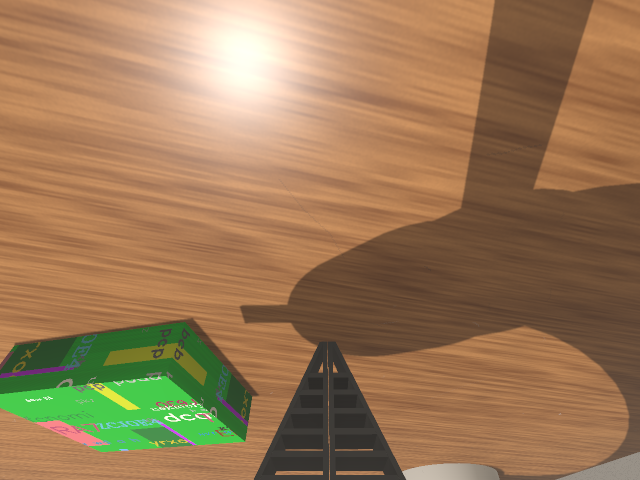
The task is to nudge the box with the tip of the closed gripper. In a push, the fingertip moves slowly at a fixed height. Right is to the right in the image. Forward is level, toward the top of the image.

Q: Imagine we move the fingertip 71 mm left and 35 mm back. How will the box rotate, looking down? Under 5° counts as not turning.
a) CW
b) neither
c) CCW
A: b

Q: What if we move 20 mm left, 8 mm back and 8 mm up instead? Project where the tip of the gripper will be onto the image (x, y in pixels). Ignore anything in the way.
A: [274, 379]
